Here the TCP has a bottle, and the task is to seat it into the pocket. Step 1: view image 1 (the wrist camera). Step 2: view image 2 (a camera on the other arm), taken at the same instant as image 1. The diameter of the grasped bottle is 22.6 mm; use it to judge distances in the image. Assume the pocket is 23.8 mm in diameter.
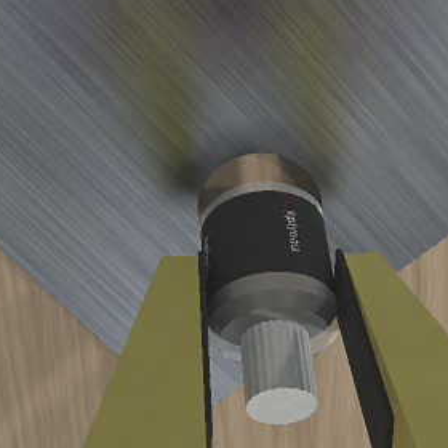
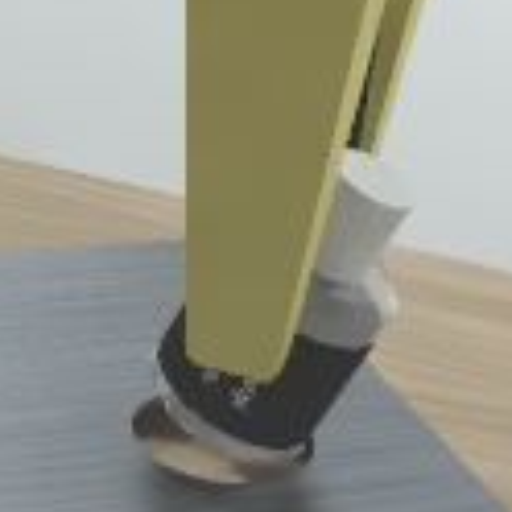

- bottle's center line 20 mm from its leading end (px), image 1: (270, 305)
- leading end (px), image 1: (260, 214)
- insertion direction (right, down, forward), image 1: [-0.03, -0.37, 0.93]
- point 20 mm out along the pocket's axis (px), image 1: (269, 266)
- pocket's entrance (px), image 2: (223, 434)
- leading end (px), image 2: (221, 409)
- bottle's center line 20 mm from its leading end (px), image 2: (298, 293)
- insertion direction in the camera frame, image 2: [-0.10, 0.91, 0.41]
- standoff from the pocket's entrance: 3.5 mm
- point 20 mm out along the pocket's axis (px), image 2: (246, 297)
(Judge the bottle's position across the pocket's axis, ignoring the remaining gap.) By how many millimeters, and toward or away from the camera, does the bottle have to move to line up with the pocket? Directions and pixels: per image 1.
0.9 mm away from the camera.
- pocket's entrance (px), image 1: (259, 209)
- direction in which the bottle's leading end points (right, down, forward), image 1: [-0.04, -0.68, 0.73]
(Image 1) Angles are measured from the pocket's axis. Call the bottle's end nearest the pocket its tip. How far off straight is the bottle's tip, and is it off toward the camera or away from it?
21°, toward the camera
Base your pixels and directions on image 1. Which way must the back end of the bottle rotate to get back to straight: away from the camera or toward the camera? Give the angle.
Toward the camera, 21°
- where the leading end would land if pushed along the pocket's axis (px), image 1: (259, 205)
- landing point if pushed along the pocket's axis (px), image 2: (217, 433)
